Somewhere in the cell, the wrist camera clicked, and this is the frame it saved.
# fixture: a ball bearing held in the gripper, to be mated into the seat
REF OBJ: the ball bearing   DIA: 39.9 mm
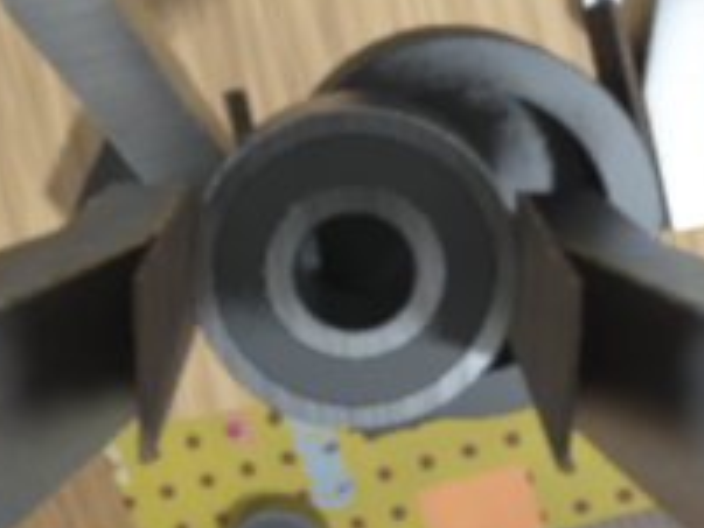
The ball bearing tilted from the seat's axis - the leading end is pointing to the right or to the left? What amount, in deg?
0.0°
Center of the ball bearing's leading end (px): (353, 239)
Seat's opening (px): (464, 234)
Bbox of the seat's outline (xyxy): [315, 86, 613, 375]
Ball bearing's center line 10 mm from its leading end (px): (354, 260)
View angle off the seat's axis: 16.4°
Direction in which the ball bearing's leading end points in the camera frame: [0.00, -0.16, 0.99]
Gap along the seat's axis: 2 mm
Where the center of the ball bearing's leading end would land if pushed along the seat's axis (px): (353, 234)
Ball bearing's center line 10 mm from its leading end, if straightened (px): (354, 260)
